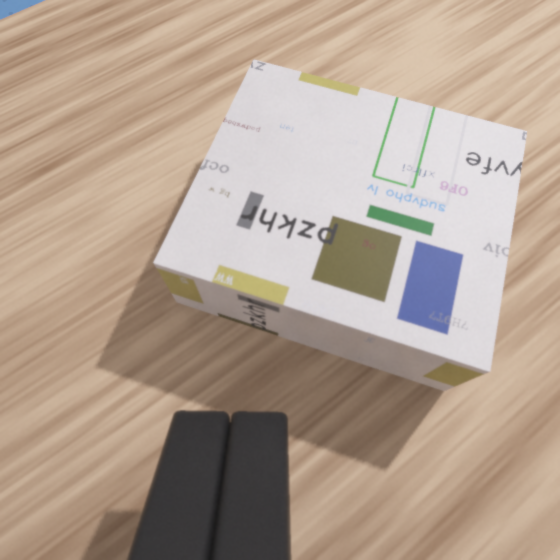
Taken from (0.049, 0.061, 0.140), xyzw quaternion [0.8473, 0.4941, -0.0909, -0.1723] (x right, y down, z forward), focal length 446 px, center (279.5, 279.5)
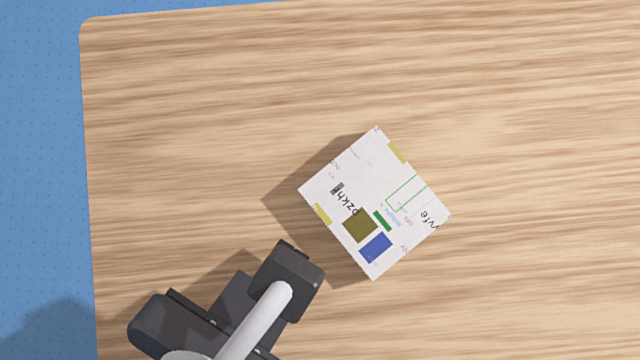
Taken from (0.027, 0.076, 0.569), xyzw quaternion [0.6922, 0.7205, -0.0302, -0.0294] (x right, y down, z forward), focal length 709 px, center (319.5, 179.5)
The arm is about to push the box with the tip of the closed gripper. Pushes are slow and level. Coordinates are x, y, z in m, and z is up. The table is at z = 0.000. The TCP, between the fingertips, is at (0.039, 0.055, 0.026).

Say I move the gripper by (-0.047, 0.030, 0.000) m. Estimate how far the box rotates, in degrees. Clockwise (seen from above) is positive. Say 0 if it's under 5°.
16
